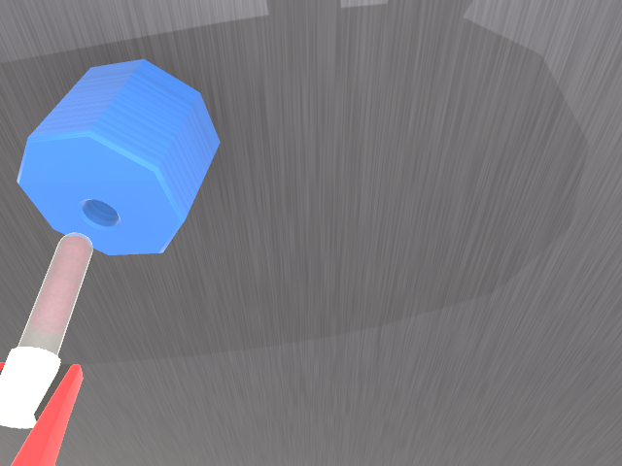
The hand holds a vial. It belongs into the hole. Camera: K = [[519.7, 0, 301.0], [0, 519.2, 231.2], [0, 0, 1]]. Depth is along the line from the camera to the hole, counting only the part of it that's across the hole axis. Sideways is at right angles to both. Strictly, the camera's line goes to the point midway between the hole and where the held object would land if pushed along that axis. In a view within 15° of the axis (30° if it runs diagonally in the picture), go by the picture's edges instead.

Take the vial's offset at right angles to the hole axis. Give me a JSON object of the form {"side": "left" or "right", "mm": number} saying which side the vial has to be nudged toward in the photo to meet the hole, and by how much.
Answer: {"side": "right", "mm": 1.4}
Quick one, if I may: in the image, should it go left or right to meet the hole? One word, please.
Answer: right
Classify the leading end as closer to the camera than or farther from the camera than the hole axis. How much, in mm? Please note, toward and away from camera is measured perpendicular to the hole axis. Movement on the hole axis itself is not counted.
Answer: 2.8 mm closer
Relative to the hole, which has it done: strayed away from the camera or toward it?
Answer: toward
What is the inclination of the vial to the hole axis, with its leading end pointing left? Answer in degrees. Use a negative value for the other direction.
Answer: 10
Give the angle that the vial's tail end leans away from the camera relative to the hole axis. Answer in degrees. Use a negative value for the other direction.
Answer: 0
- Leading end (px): [80, 236]
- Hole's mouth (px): [99, 215]
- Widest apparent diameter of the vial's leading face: 16 px
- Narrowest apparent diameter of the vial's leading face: 8 px
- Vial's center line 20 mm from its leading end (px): [56, 301]
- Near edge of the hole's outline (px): [105, 205]
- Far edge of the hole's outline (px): [93, 225]
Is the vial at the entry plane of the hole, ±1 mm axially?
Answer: No
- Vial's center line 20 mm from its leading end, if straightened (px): [42, 295]
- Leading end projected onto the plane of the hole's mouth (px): [97, 208]
